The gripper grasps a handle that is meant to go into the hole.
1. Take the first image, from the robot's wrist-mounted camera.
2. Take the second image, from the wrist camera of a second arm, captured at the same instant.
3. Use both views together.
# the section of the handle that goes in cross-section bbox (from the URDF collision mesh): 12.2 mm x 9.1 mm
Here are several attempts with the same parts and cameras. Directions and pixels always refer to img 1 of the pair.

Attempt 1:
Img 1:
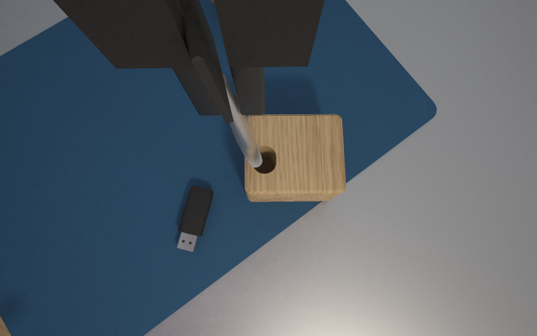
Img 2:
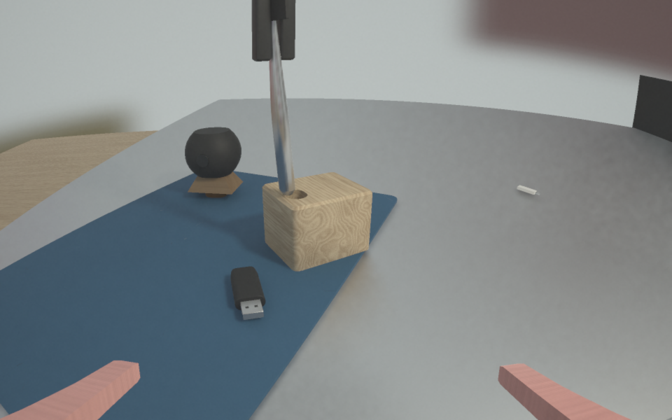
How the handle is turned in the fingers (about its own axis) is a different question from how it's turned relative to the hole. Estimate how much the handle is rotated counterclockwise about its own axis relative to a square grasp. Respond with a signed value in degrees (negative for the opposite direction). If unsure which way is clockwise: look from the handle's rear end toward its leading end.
13.2
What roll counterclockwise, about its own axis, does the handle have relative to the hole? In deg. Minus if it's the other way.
13.2
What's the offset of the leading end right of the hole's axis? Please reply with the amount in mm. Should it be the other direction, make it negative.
-6
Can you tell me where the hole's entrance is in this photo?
(264, 159)

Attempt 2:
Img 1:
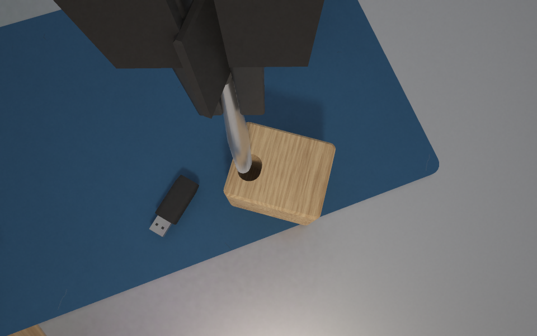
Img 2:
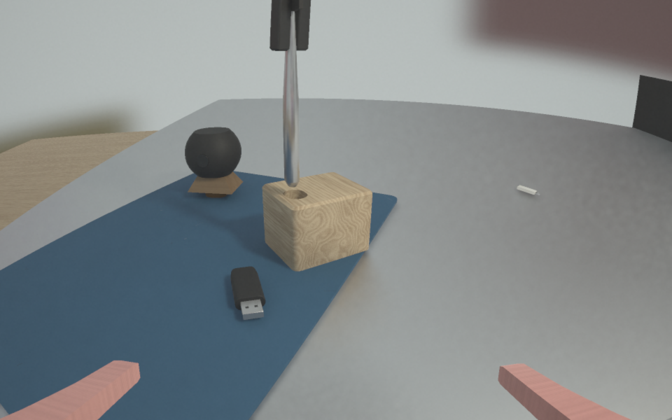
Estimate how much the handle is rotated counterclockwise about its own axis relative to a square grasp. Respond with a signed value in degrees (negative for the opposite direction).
-19.8
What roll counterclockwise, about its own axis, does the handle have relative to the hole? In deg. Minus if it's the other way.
-4.0
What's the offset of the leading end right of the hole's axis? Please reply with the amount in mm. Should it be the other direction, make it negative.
-3
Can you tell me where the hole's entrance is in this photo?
(249, 167)

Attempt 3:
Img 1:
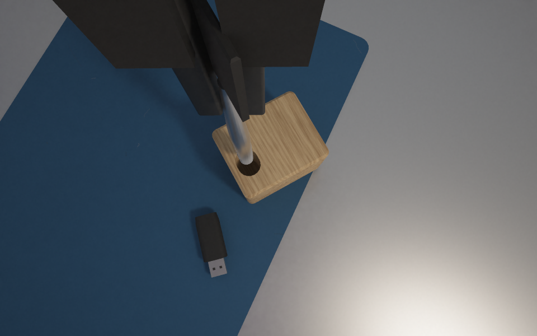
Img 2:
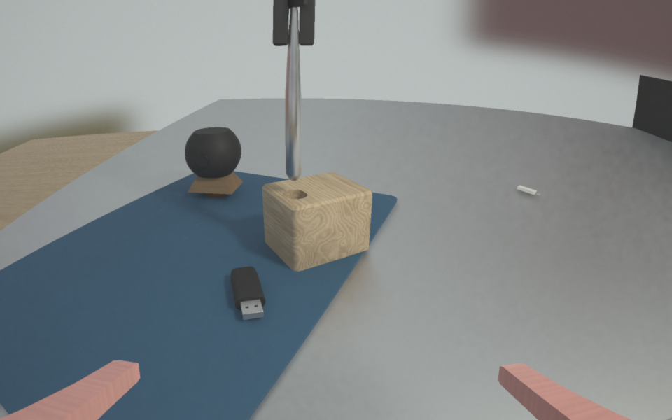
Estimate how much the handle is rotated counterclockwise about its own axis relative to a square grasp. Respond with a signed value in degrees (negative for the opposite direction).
28.2
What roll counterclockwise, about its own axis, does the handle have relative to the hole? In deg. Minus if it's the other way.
0.0
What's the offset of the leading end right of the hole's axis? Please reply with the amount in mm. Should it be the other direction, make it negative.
-1
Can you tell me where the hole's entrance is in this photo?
(247, 162)

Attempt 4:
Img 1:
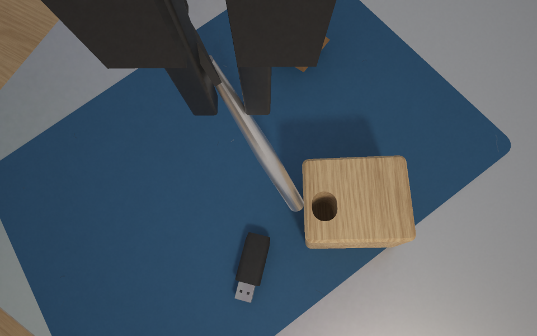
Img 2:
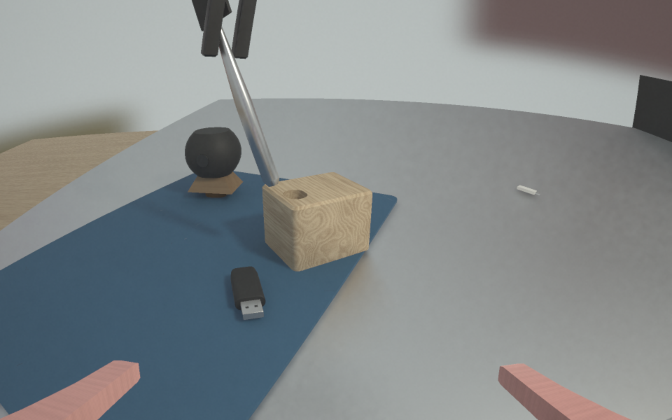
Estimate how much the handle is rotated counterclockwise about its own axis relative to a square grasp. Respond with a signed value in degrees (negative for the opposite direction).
21.1
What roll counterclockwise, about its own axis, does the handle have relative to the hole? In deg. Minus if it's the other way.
25.0
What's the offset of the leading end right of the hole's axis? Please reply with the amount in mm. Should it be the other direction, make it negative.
-17
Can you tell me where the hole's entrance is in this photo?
(324, 206)

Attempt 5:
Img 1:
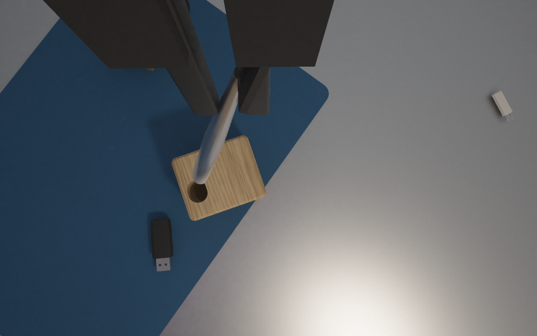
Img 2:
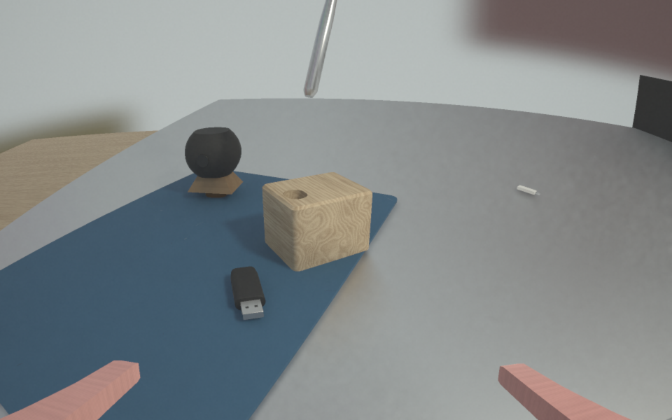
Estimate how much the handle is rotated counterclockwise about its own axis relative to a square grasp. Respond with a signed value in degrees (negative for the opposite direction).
2.7
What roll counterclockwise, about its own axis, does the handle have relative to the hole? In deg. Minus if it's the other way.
-18.5
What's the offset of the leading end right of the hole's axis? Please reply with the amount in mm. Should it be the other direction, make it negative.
11
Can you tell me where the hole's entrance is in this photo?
(197, 191)
